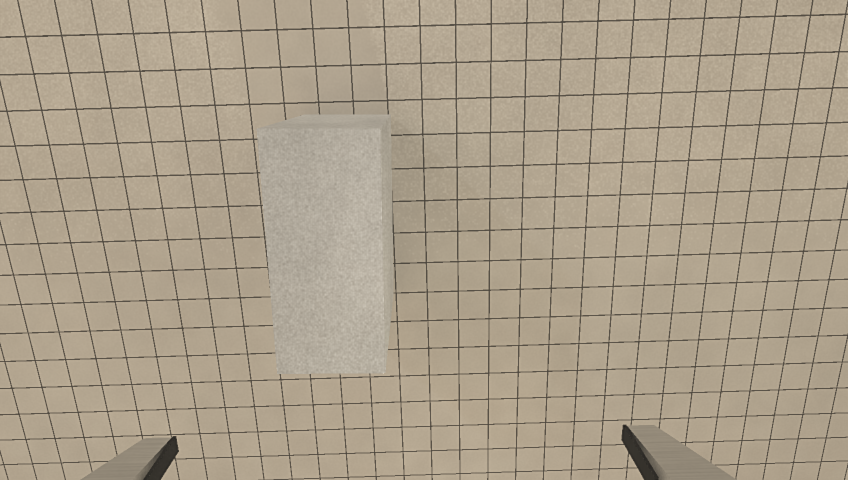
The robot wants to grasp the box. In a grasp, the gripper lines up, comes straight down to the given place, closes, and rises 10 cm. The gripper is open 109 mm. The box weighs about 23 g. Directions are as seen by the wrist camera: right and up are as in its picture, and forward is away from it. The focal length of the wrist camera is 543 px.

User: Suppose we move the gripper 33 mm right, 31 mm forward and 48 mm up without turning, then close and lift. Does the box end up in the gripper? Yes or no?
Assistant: No

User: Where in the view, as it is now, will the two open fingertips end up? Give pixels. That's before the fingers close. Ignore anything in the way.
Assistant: (332, 245) and (691, 237)

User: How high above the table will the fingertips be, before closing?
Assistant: 22 mm
